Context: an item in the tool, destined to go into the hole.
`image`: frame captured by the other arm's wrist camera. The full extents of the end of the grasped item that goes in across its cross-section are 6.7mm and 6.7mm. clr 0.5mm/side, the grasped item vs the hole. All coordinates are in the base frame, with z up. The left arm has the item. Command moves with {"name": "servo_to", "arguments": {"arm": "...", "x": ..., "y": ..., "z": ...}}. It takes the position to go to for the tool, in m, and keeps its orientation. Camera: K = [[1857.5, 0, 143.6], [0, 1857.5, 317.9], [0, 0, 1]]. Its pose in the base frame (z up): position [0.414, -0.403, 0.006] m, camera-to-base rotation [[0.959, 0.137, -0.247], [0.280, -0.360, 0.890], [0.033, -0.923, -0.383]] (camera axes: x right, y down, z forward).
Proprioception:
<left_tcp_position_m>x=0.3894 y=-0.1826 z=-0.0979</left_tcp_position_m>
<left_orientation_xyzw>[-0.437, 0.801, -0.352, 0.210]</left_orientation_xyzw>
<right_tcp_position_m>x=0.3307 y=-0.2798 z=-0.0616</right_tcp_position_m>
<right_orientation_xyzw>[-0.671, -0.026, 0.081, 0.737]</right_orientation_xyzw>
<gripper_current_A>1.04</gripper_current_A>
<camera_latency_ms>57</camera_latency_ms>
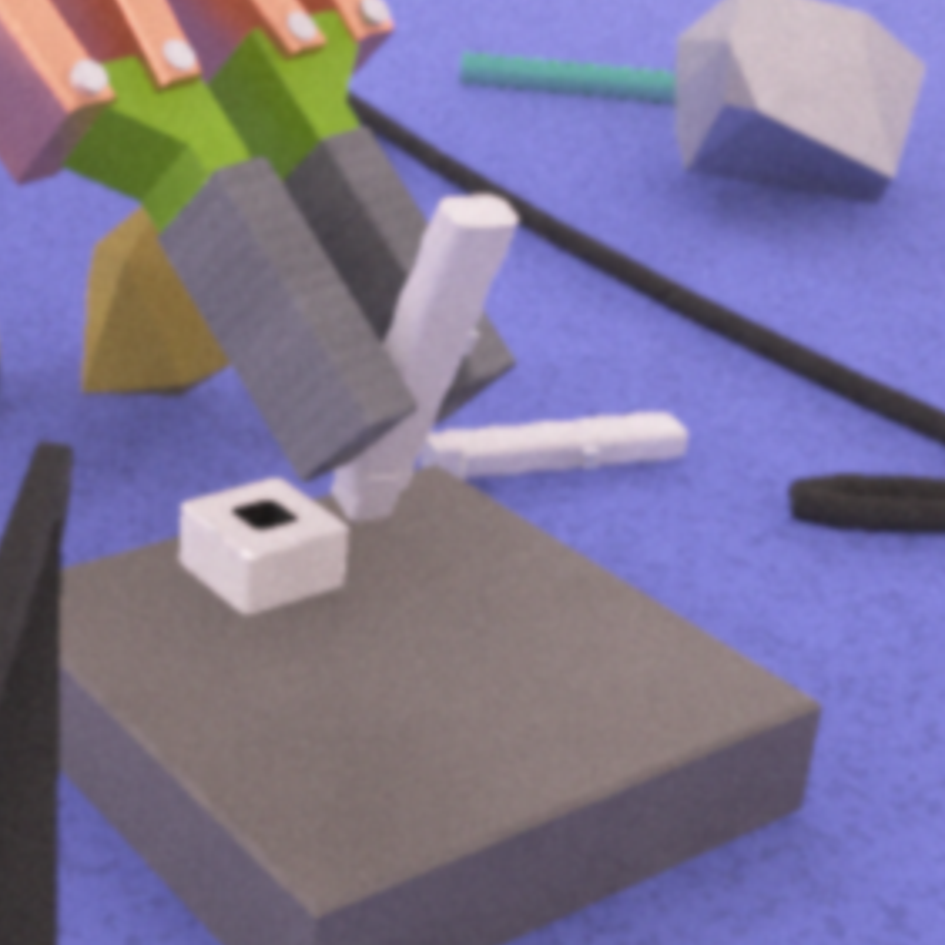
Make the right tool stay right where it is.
{"name": "servo_to", "arguments": {"arm": "right", "x": 0.3307, "y": -0.2798, "z": -0.0616}}
